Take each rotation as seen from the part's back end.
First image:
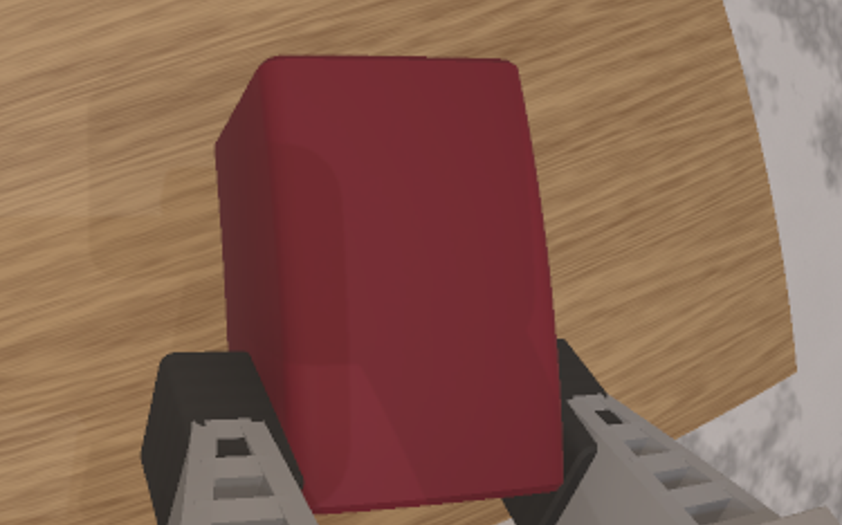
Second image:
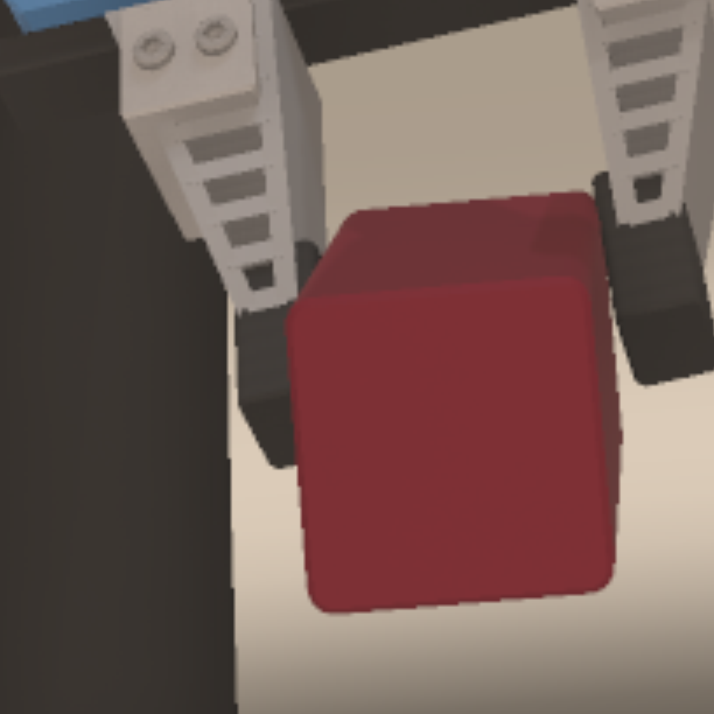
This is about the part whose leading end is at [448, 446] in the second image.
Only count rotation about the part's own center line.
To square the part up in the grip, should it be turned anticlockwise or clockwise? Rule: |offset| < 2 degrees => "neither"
clockwise
